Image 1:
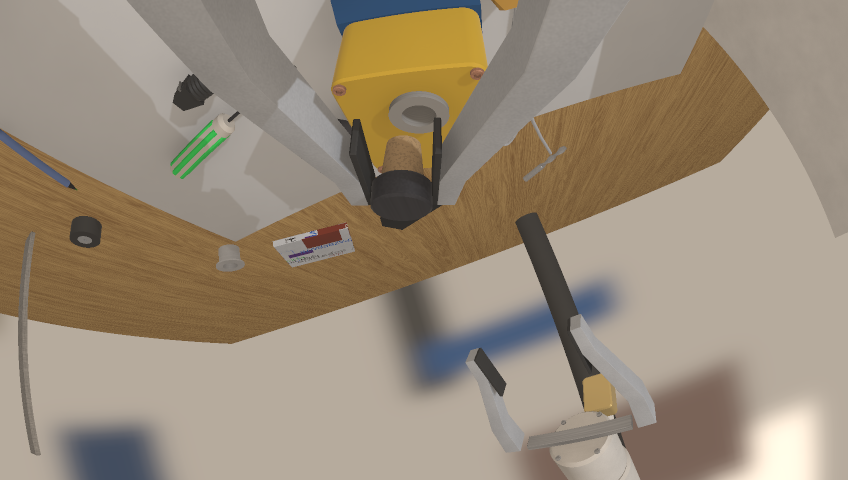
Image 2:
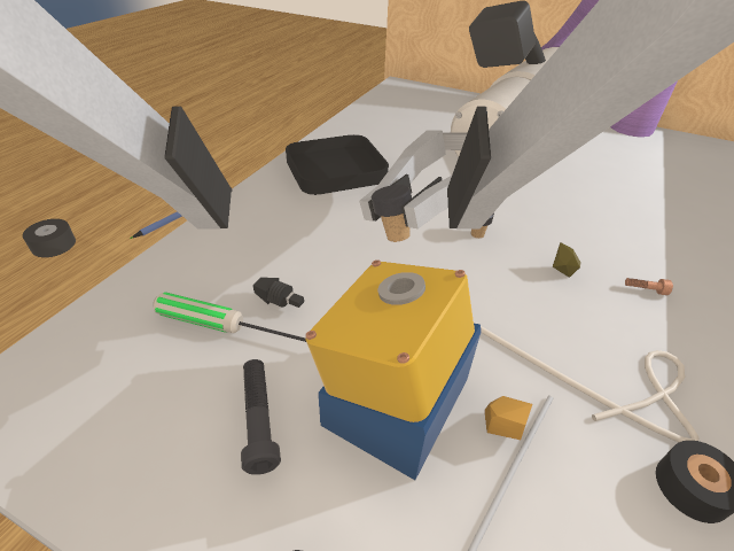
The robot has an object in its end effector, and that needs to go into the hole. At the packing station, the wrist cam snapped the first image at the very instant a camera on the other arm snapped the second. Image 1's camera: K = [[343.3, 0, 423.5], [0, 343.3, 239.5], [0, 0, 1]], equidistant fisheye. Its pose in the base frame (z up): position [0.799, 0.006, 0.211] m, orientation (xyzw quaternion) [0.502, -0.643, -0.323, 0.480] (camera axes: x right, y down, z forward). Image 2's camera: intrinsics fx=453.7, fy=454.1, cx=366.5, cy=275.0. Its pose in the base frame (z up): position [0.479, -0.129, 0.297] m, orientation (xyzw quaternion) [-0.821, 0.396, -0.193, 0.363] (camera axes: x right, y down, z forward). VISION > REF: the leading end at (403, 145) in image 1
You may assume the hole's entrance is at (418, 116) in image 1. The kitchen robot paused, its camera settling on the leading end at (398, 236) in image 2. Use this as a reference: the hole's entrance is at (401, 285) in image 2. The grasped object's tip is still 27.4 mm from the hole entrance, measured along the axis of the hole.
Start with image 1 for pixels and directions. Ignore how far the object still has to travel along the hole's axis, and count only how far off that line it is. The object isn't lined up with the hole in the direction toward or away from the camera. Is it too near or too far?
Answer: Too near
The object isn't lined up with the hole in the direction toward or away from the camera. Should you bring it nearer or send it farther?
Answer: Farther
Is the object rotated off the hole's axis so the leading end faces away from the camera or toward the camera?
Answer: away
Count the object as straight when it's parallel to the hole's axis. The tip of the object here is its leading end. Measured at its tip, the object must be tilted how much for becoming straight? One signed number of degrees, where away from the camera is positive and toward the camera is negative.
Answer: -3°
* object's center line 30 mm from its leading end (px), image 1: (401, 208)
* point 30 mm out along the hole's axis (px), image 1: (418, 167)
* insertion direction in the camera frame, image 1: [0.00, -0.95, 0.30]
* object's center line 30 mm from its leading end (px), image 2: (390, 192)
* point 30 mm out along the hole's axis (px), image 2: (391, 245)
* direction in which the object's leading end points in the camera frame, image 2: [0.20, 0.84, 0.50]
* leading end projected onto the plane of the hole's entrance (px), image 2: (406, 271)
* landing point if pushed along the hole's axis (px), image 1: (405, 97)
